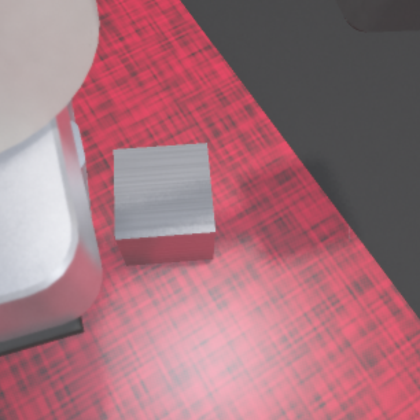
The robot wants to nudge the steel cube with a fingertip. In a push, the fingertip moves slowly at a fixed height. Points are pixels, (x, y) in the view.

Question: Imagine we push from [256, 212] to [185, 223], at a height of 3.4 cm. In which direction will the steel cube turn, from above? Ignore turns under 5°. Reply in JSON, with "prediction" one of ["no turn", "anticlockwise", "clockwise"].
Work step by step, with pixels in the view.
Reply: In the view, it goes mostly left.
The center of mass is at [165, 206]. Projected to the push's height, it's at [164, 196].
The push's line passes below the center of mass.
Pushing left, below the center of mass, turns it clockwise.
Answer: {"prediction": "clockwise"}
